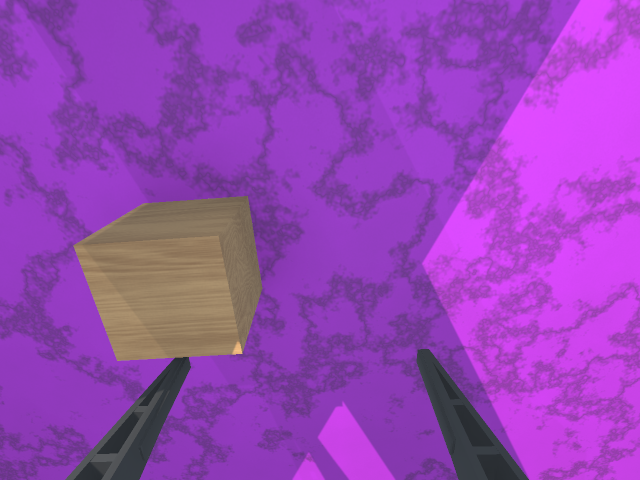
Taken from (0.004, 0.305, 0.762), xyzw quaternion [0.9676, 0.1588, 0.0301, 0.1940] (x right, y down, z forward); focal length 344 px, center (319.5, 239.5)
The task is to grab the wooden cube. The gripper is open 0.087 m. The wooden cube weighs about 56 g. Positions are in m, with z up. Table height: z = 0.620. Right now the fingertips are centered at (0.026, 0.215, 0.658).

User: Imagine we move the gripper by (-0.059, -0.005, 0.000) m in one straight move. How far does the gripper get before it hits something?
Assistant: About 0.015 m

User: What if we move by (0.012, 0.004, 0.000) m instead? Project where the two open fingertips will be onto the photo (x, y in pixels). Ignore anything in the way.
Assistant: (224, 361) and (451, 355)

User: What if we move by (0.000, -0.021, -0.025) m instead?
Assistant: (200, 356) and (383, 351)

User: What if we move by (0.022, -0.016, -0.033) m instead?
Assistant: (251, 349) and (427, 344)

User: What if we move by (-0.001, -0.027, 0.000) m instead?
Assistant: (175, 408) and (386, 403)

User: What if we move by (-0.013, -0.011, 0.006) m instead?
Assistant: (144, 386) and (377, 381)
